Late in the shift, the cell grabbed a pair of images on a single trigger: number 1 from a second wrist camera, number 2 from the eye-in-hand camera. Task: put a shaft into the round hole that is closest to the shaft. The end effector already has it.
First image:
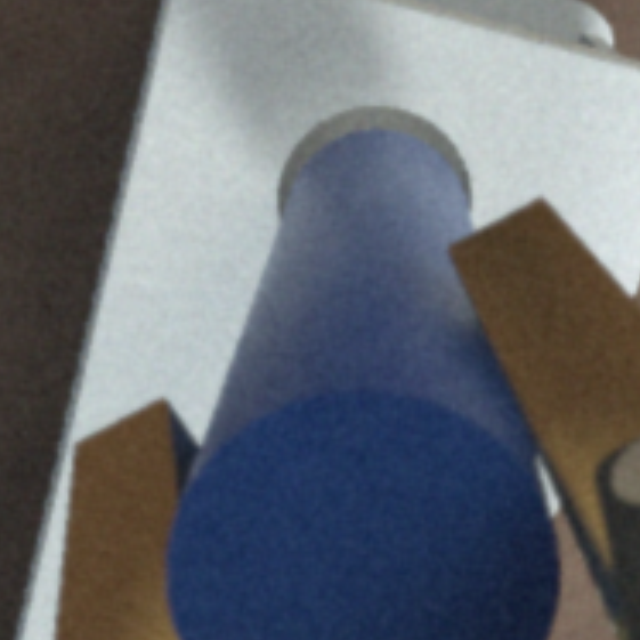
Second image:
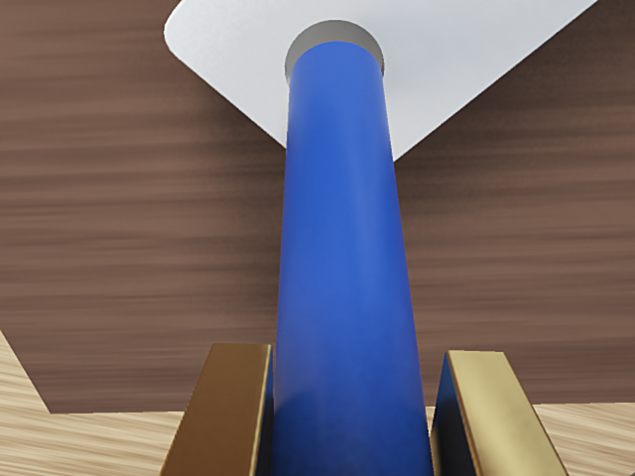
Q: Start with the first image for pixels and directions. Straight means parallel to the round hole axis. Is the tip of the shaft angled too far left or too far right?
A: Too far right
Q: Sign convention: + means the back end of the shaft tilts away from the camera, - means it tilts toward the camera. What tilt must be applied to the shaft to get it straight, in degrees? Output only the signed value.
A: +9
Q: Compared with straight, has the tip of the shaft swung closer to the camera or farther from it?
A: farther
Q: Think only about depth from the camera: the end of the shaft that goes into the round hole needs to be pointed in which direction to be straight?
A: Toward the camera
